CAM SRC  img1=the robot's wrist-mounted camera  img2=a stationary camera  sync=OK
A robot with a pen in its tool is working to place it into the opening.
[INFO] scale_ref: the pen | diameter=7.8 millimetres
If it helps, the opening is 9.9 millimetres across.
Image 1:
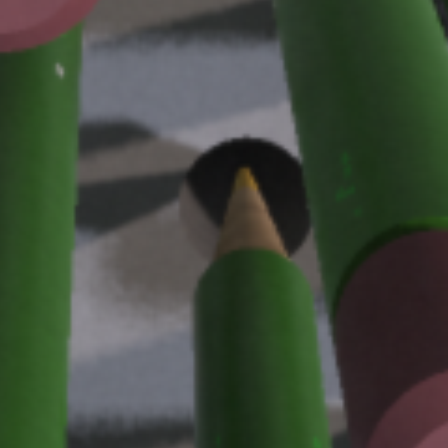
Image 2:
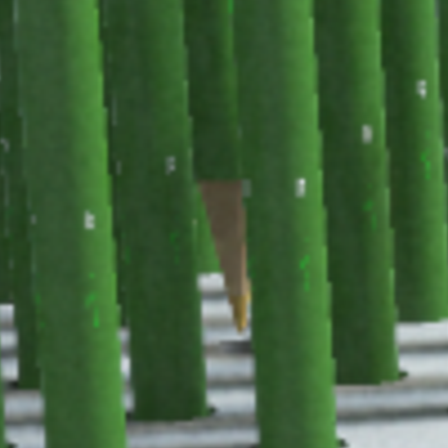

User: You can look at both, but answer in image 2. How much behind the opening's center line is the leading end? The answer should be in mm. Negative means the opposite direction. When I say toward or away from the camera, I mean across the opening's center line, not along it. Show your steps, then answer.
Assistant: Image 2: leading end at (241,333), opening at (240,347)
Image 1: leading end at (243,172), opening at (246,205)
Let g be the gap along the axis, d the offset away from image 2's camera, and s the offset to the right in image 2
s ≈ 0.2 mm
In image 2 it looks 1.6 mm out along the axis: 0.98 g + 0.19 d = 1.6
In image 1 it looks -2.1 mm out along the axis: 0.43 g - 0.9 d - 0.03 s = -2.1
Solving: g = 1.1 mm, d = 2.8 mm
Final answer: 2.8
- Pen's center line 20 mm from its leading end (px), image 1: (254,326)
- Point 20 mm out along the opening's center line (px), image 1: (264,354)
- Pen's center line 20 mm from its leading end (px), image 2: (225,156)
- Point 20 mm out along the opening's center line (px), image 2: (229,169)
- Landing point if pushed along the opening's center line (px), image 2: (241,342)
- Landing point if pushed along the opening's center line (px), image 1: (243,165)
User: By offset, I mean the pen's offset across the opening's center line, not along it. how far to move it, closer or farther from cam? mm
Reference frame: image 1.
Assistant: farther, 2.9 mm
